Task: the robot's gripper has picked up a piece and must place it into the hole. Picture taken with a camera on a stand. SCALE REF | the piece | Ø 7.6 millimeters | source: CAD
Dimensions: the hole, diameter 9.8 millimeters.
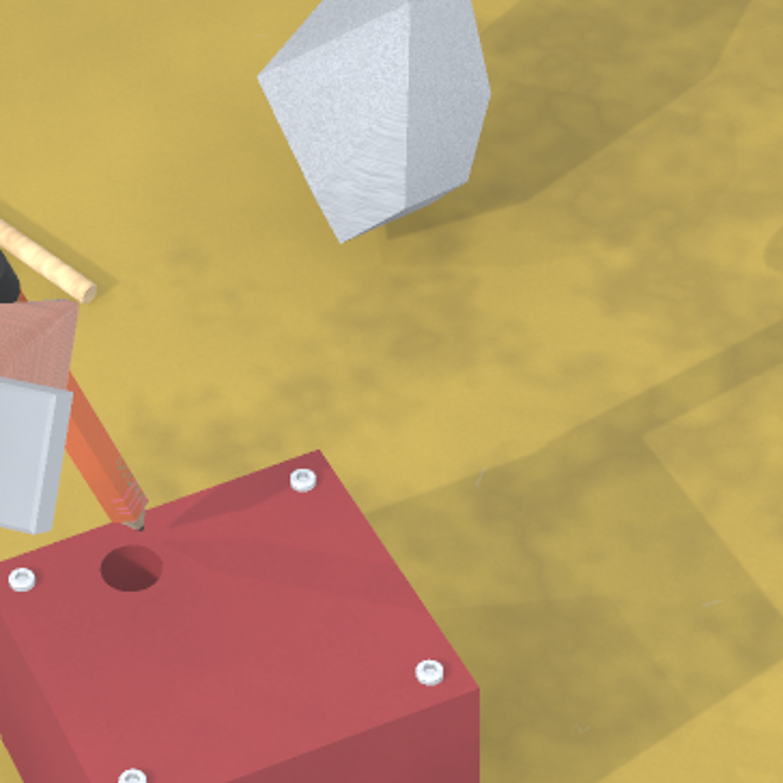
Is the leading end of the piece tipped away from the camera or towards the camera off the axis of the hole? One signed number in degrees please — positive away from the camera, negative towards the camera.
19

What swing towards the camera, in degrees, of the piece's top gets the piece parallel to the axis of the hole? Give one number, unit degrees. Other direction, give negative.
-19

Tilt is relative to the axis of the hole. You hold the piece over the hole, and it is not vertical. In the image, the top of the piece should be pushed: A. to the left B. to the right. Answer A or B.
B

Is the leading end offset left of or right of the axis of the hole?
Right

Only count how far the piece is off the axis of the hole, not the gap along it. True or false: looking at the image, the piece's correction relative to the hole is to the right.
False

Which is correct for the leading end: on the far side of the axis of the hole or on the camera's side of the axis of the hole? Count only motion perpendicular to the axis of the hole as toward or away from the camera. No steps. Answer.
Far side

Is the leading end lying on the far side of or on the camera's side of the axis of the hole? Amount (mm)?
Far side, 5 mm
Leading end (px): (141, 529)
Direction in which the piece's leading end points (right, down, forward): [0.30, 0.47, 0.83]
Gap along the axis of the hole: 3 mm
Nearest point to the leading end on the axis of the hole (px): (130, 553)
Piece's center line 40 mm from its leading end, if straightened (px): (124, 348)
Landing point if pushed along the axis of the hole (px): (142, 543)
